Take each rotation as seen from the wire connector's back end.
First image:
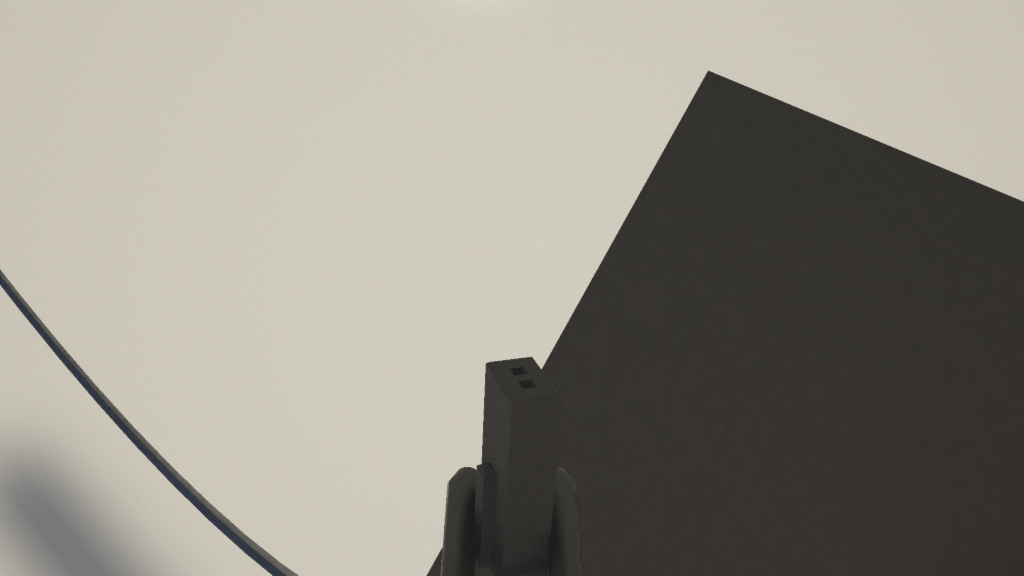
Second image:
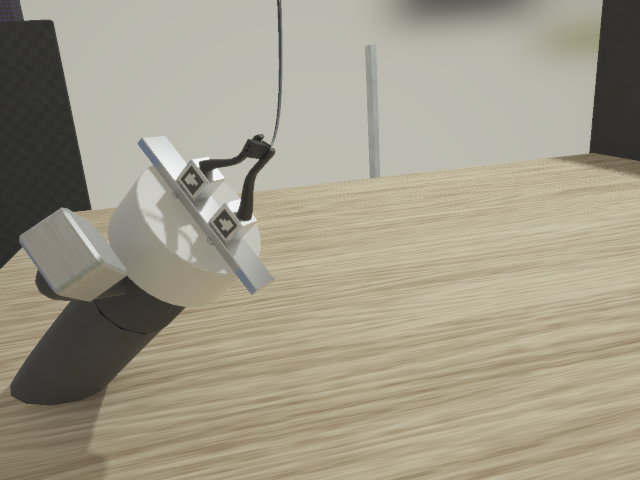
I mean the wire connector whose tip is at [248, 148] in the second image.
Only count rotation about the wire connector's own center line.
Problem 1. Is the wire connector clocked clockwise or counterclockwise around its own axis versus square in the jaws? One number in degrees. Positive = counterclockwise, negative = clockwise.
-19

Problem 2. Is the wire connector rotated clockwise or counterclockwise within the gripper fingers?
clockwise

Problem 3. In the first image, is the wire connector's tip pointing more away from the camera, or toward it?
toward
